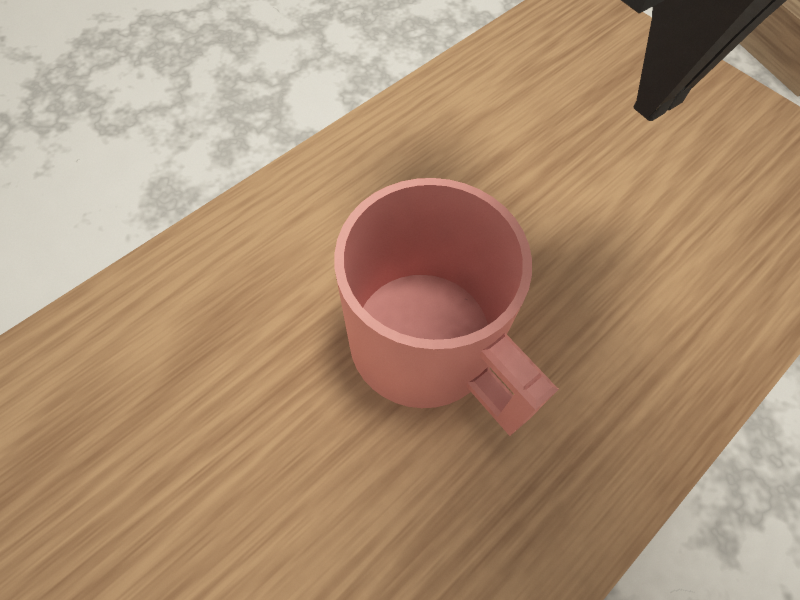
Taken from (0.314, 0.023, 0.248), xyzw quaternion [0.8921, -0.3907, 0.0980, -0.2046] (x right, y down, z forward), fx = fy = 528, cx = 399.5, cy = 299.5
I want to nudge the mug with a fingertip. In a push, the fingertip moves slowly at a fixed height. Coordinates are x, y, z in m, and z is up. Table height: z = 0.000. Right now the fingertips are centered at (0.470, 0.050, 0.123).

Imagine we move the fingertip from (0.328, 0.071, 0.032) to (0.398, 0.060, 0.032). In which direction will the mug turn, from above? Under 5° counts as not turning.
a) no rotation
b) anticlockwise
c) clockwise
b
